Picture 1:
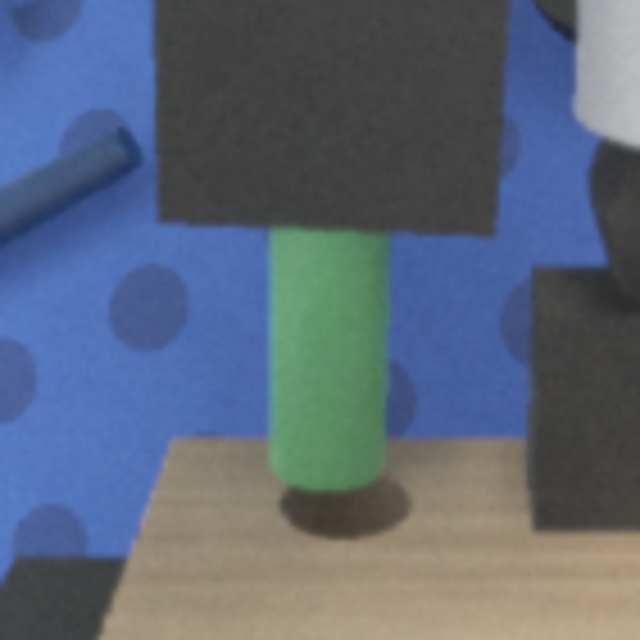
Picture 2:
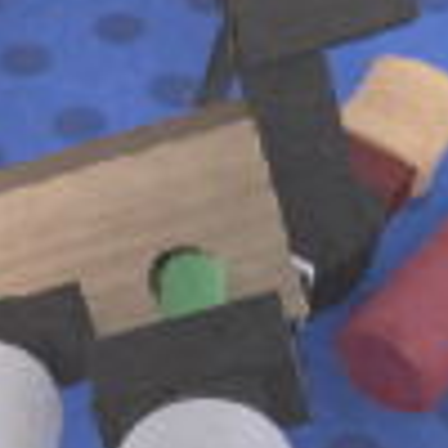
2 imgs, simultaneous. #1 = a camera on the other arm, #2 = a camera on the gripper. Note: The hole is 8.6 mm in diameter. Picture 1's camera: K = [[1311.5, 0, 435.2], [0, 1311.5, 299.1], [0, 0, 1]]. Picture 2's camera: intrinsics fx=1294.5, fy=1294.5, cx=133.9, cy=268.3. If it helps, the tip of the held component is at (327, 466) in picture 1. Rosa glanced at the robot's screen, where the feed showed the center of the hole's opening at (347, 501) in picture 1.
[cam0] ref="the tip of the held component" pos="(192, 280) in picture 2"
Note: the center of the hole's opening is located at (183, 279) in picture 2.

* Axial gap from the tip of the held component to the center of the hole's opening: 3.0 mm
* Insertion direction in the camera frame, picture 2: [0.01, -0.28, 0.96]
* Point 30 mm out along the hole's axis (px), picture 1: (332, 61)
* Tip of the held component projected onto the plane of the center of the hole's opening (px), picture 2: (191, 273)
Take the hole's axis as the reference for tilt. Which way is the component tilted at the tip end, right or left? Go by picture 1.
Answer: Left
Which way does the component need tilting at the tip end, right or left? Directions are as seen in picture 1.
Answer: Right
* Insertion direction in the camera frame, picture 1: [0.00, 0.91, 0.41]
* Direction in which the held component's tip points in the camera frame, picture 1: [-0.04, 0.95, 0.30]
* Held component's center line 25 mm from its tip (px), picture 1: (334, 87)
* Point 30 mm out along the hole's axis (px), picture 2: (191, 366)
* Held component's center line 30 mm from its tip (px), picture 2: (200, 403)
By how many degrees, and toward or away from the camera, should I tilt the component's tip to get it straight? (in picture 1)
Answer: 6 degrees, away from the camera.
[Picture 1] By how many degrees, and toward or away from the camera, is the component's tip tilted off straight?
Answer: 6 degrees, toward the camera.
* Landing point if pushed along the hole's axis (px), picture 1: (328, 505)
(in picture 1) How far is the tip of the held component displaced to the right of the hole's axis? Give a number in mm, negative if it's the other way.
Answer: -1.2
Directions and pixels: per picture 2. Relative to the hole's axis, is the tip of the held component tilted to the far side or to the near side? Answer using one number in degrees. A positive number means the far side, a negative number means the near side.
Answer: -7
